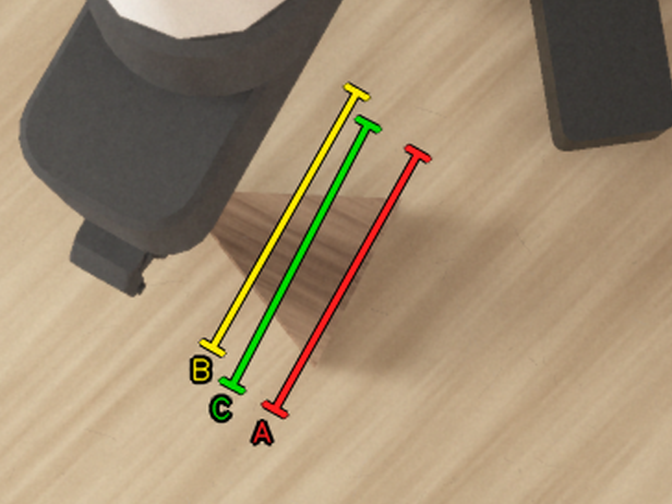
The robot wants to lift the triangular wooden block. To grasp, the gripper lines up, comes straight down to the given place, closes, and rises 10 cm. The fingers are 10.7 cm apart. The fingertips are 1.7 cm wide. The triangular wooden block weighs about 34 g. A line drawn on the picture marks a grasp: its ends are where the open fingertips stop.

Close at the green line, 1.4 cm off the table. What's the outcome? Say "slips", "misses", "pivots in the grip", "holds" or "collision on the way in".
holds
